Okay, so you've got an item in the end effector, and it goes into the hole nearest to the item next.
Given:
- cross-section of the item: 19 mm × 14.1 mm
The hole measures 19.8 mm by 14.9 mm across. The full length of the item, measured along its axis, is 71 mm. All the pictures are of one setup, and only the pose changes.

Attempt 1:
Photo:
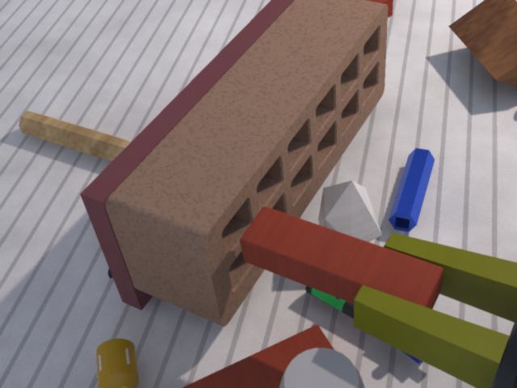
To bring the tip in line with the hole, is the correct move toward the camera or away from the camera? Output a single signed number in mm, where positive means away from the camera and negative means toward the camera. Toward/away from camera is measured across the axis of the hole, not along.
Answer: 0
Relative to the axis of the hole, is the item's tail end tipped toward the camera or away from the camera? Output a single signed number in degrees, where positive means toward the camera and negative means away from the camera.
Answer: 1
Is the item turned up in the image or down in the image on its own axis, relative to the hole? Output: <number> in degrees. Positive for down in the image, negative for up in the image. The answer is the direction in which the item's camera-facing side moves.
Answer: 3
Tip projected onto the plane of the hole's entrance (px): x=237, y=227

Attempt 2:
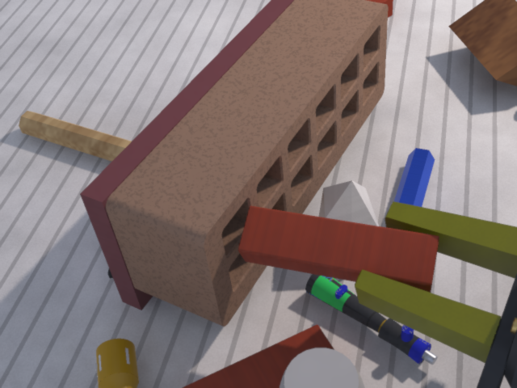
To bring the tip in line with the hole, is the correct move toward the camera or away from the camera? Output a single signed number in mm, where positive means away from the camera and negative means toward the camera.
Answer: -2
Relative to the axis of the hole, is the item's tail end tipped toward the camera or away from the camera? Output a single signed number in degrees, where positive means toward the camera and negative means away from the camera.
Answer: -8
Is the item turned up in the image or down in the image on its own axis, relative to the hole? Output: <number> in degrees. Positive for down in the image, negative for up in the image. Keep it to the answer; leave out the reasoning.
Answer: 22
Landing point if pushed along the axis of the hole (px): x=238, y=230
